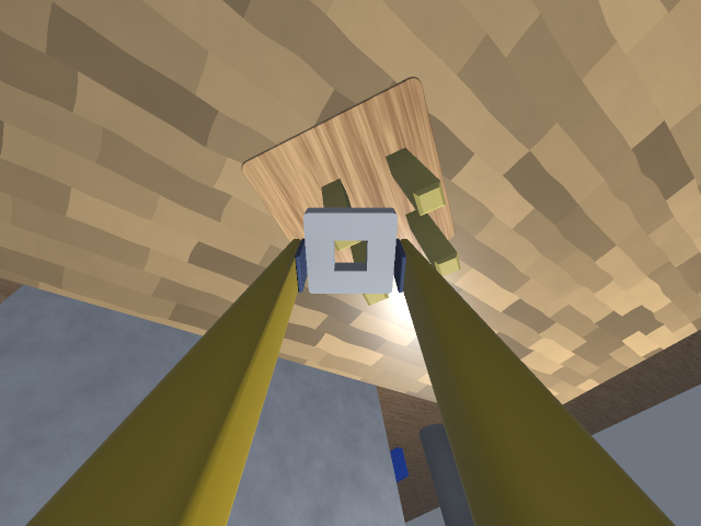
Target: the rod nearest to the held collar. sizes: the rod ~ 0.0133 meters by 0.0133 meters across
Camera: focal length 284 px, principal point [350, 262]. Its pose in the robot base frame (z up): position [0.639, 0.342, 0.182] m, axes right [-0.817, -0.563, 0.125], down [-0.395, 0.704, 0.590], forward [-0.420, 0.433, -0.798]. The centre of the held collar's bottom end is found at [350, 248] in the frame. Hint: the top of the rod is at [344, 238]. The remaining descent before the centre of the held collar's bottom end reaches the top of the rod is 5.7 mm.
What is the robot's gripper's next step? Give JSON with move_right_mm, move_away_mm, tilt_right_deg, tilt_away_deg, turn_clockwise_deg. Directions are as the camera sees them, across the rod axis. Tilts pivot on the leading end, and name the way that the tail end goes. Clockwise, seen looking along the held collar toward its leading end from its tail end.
{"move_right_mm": -1.7, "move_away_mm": -2.5, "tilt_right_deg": 5, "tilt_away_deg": 11, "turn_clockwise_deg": -24}

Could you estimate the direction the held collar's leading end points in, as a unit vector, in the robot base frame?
[-0.20, 0.07, -0.98]

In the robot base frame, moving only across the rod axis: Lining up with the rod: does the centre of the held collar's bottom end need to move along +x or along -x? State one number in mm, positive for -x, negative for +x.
-3.0

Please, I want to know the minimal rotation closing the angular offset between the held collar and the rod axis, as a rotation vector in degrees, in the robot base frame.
[-4, -11, 0]

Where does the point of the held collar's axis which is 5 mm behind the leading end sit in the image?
[350, 252]

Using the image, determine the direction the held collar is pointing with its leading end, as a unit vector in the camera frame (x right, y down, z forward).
[0.00, -0.45, 0.89]

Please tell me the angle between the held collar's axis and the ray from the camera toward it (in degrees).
24

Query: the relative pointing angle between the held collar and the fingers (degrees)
0

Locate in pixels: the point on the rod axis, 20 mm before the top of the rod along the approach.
[349, 262]

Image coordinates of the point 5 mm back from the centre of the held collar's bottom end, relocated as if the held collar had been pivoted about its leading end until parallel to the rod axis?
[351, 254]

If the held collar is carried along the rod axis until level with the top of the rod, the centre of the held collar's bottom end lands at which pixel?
[349, 241]
